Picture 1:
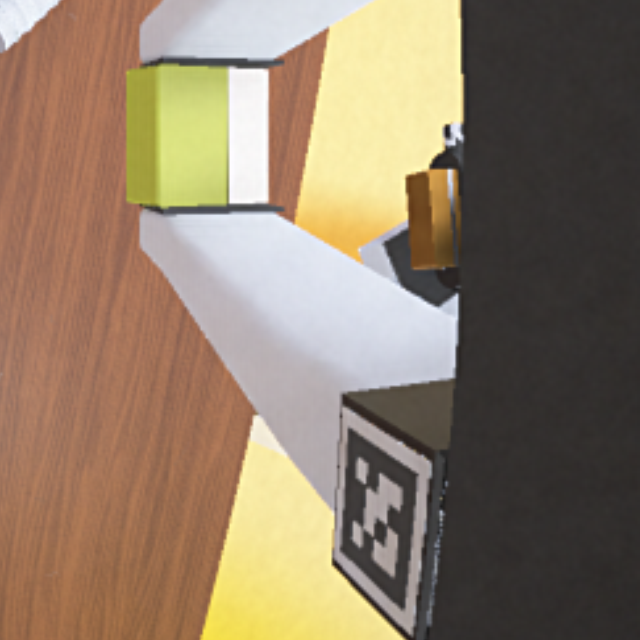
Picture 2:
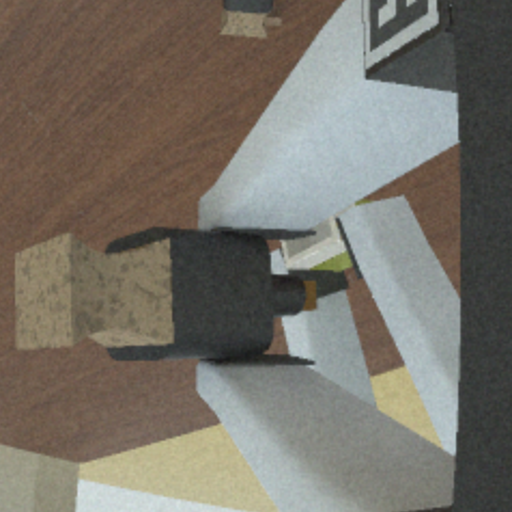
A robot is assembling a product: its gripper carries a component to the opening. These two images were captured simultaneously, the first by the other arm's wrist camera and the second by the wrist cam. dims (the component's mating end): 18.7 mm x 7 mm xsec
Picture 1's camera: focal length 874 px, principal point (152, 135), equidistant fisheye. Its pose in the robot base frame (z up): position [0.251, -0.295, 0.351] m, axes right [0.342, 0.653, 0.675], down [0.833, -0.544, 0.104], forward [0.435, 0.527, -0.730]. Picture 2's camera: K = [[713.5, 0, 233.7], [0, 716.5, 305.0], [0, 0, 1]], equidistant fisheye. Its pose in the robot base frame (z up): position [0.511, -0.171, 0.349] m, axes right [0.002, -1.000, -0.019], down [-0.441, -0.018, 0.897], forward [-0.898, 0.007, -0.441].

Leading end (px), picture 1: (420, 219)
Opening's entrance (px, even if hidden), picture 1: (248, 135)
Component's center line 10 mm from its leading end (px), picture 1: (455, 219)
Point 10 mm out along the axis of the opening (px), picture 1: (288, 135)
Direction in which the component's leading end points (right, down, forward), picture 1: [-0.89, -0.06, -0.45]
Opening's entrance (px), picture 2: (307, 233)
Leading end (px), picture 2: (291, 298)
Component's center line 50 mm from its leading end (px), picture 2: (112, 296)
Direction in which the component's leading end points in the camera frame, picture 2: [0.79, 0.00, 0.61]
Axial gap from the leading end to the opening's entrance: 23.6 mm
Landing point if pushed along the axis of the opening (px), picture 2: (359, 299)
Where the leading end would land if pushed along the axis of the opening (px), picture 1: (325, 227)

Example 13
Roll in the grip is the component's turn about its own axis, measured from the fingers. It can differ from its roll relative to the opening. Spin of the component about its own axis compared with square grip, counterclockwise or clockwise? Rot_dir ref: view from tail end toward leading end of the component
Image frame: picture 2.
Counterclockwise

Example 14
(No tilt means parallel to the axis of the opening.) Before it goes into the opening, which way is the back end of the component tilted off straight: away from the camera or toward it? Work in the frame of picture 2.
The back end is tilted 3° toward the camera.

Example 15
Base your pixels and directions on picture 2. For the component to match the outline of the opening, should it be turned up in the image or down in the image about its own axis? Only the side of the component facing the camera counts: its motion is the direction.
Up

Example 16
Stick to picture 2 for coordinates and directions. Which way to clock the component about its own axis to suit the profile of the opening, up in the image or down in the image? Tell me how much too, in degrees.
Up, 11°

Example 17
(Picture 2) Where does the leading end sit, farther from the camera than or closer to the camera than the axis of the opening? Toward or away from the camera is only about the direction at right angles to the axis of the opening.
Closer

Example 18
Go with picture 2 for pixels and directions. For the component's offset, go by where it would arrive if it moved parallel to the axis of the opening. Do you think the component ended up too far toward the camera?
Yes
